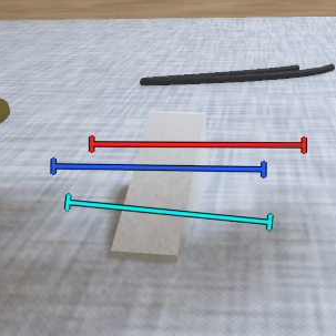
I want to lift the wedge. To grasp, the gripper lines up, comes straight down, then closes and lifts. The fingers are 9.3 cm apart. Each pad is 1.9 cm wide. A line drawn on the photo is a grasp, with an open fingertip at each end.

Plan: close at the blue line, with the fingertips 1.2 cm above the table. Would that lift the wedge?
Yes.
